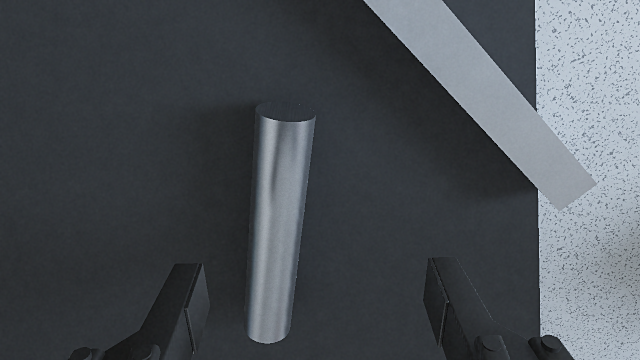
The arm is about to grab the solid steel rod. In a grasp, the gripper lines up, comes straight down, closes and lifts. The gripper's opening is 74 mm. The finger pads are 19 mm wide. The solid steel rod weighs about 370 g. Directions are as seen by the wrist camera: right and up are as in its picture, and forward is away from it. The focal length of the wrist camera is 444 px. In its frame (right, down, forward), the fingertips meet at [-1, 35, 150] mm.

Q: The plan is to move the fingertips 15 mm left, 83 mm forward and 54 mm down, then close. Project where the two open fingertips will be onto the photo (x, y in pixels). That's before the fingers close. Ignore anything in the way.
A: [219, 349] and [360, 346]

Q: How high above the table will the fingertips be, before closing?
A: 9 mm

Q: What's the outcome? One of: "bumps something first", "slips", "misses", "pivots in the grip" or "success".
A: misses

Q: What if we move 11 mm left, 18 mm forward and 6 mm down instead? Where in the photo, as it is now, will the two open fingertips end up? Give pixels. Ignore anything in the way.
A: [189, 290] and [385, 285]

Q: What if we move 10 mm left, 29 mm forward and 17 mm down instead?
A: [199, 309] and [383, 304]
